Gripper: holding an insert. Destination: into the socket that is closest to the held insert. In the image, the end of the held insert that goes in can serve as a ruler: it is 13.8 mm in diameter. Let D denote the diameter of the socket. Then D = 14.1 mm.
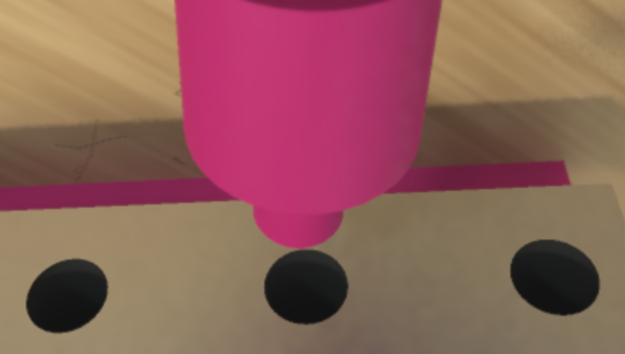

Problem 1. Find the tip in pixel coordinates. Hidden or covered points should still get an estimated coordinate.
(297, 212)
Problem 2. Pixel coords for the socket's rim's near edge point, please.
(310, 324)
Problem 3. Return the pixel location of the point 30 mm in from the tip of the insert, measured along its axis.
(303, 68)
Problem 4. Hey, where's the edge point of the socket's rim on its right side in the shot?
(347, 281)
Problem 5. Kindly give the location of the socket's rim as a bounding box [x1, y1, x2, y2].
[264, 249, 348, 324]
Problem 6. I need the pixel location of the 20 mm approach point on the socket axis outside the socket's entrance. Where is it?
(298, 213)
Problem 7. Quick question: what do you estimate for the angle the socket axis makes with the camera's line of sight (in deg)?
32 degrees
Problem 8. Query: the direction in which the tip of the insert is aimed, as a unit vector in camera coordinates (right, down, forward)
[0.00, 0.79, 0.61]
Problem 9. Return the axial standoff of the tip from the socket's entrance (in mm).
20.5 mm
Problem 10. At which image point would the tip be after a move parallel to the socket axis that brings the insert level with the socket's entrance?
(305, 286)
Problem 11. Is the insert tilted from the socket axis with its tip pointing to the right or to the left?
left
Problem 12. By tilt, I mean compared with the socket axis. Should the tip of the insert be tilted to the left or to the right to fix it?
The tip should be tilted to the right.
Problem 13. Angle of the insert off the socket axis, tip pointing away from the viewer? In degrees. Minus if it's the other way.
-2
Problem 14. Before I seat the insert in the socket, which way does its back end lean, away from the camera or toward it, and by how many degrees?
Away from the camera, by 2 degrees.
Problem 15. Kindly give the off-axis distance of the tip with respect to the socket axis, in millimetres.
0.1 mm
